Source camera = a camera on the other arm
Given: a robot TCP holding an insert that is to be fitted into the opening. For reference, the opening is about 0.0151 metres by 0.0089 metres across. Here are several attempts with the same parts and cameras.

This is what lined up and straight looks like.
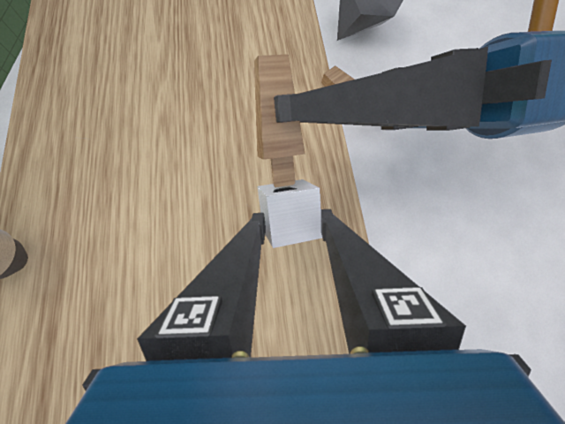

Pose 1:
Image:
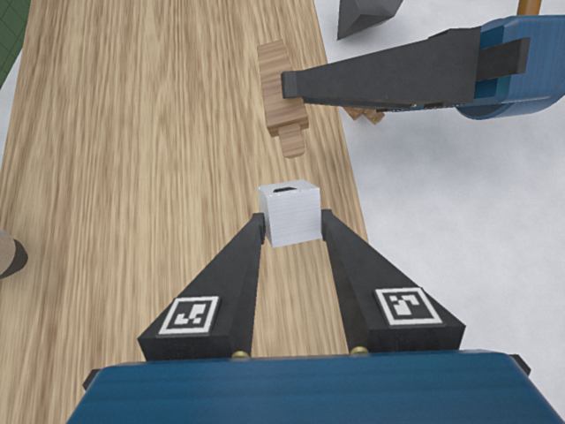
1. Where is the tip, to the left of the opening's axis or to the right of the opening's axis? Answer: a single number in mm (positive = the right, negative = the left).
9

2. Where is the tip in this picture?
(295, 155)

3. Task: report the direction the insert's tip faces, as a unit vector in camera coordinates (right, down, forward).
[0.21, 0.97, -0.09]

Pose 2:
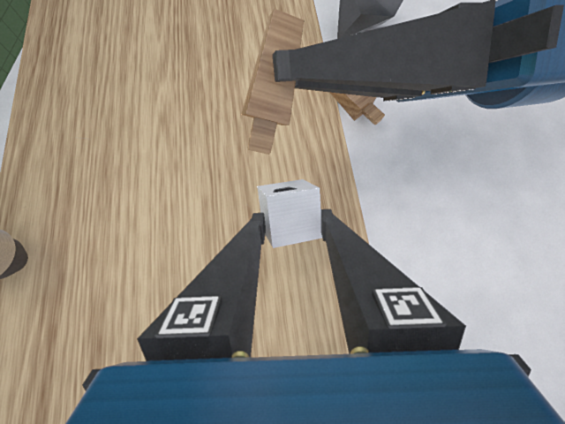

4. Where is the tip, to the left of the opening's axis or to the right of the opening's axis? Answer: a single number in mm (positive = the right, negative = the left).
-14

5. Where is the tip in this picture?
(257, 151)

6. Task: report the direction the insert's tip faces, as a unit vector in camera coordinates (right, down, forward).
[-0.23, 0.94, 0.24]

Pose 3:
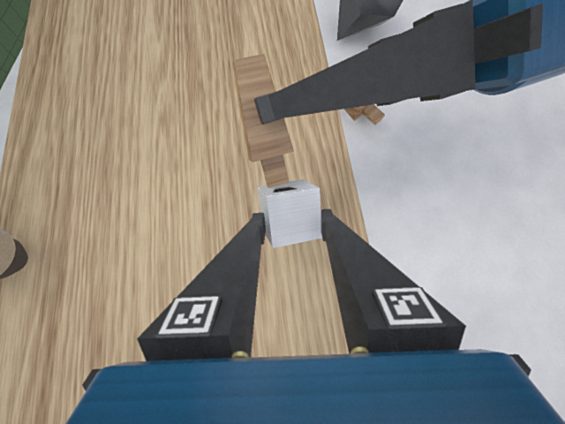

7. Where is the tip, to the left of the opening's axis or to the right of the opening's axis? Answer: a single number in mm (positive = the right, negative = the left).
-4

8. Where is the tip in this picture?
(277, 184)

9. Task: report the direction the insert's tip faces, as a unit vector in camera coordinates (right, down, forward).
[0.22, 0.92, 0.32]

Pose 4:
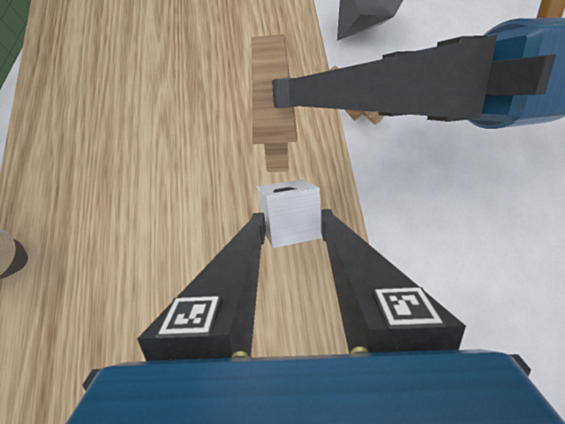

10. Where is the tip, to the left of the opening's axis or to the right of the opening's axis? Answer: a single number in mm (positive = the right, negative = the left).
-2

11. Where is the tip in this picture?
(278, 170)

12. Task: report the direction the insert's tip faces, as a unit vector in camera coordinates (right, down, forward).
[0.06, 0.92, 0.39]

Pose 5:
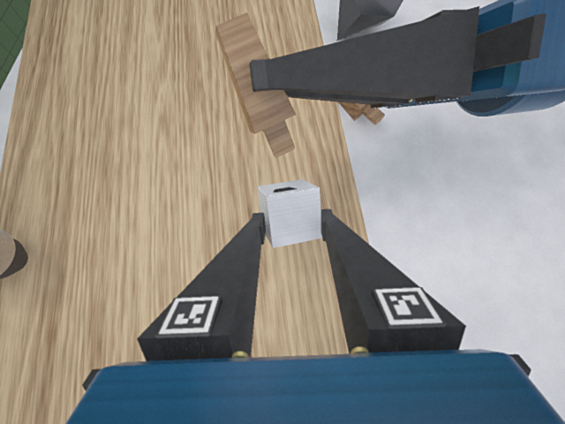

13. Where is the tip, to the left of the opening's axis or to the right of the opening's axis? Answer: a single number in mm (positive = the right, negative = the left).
2

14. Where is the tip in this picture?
(283, 152)

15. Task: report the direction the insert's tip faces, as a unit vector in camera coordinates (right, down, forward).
[0.38, 0.83, 0.40]
